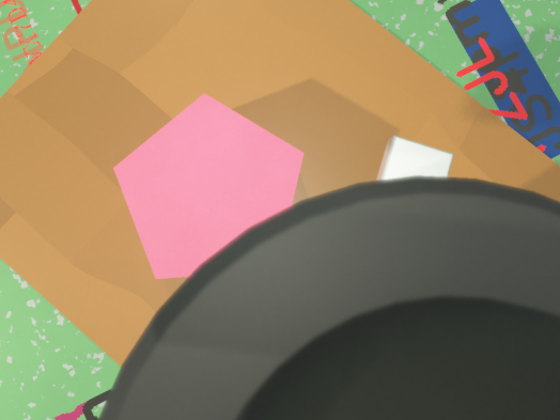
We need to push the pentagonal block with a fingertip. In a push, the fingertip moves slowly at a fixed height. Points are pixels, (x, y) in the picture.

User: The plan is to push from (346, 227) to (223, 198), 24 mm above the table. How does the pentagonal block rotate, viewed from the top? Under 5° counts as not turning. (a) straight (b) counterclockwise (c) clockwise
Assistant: a
